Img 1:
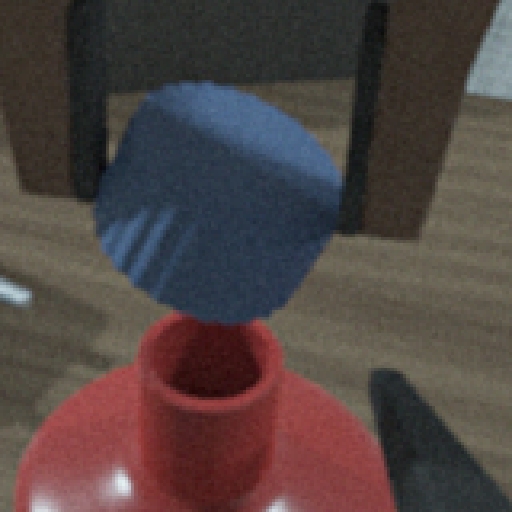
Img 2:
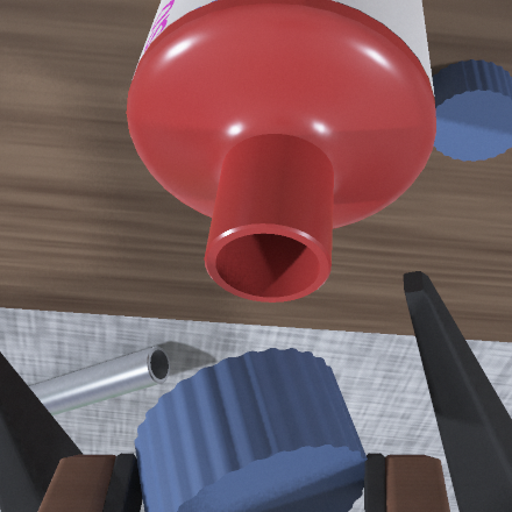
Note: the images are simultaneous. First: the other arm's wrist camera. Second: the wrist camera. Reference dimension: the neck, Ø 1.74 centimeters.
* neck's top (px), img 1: (210, 355)
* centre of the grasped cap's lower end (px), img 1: (196, 239)
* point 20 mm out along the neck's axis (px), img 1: (215, 226)
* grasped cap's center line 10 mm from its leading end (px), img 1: (234, 172)
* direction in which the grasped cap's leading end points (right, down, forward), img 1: [-0.33, 0.64, 0.70]
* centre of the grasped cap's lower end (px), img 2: (239, 415)
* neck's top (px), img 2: (267, 266)
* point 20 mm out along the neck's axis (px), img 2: (252, 411)
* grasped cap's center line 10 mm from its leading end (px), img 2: (262, 499)
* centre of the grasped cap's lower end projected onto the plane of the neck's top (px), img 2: (256, 274)
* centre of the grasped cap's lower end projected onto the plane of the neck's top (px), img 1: (193, 364)

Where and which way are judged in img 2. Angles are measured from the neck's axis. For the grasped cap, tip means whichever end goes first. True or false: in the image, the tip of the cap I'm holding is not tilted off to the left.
False

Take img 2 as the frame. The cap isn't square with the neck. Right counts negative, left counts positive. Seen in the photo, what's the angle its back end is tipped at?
-21°

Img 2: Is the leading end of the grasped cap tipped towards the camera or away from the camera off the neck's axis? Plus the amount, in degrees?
5° away

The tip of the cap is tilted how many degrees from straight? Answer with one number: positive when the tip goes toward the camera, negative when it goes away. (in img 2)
-5°

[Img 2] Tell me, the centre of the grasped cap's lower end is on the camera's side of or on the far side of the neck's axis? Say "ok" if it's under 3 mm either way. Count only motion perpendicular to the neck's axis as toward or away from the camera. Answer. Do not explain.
ok

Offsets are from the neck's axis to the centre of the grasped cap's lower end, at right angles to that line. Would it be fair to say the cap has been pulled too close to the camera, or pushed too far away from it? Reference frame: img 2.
pushed

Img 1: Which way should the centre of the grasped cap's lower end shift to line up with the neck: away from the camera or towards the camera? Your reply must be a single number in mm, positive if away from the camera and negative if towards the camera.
1.5
